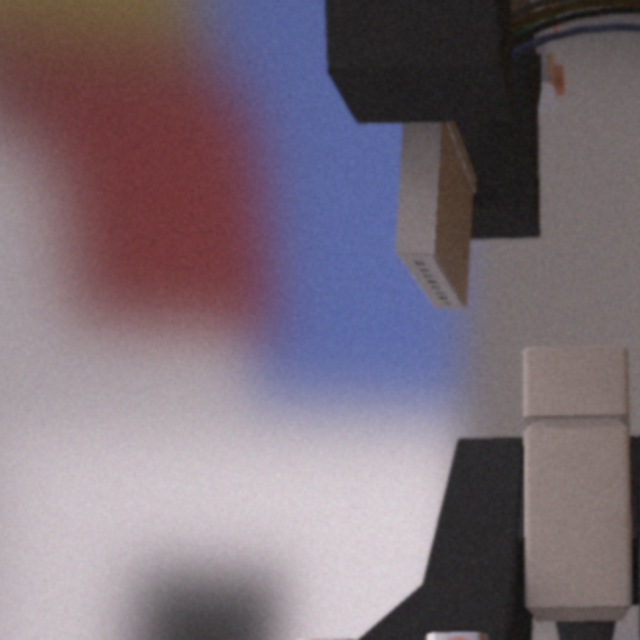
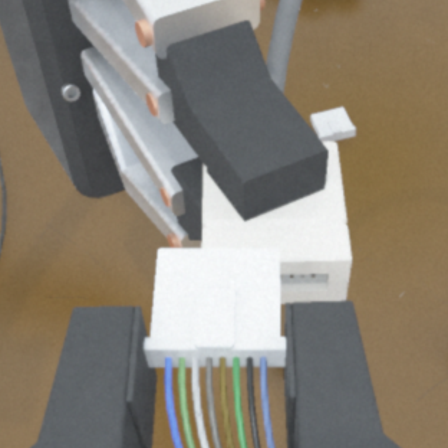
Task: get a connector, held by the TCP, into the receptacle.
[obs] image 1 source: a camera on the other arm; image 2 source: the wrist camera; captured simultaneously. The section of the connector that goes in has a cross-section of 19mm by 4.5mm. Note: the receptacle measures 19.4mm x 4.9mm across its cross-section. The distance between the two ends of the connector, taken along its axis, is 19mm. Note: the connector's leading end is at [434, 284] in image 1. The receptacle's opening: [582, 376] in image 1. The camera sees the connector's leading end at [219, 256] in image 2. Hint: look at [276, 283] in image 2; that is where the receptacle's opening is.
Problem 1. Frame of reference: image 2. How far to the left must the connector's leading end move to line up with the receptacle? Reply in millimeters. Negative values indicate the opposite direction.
-9.7
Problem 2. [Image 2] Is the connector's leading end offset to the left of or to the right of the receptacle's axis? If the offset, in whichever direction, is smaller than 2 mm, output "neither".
left
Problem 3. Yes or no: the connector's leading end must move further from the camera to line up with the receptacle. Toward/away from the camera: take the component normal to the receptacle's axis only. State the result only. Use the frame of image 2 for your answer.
yes
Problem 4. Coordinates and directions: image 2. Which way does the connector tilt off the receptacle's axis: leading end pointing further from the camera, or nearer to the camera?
nearer
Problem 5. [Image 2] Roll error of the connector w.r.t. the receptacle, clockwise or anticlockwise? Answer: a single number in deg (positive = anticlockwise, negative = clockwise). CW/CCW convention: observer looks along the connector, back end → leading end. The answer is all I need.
1
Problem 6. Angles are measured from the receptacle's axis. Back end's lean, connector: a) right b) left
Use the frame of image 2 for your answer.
b
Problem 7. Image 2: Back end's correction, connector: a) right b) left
a
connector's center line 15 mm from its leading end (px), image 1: [440, 169]
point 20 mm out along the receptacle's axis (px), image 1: [580, 236]
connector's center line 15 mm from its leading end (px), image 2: [216, 335]
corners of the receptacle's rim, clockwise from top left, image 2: [224, 276], [329, 273], [327, 290], [225, 293]
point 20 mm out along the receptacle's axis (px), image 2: [281, 372]
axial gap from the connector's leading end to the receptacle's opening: 9.4 mm
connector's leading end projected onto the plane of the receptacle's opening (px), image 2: [219, 214]
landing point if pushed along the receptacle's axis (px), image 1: [434, 357]
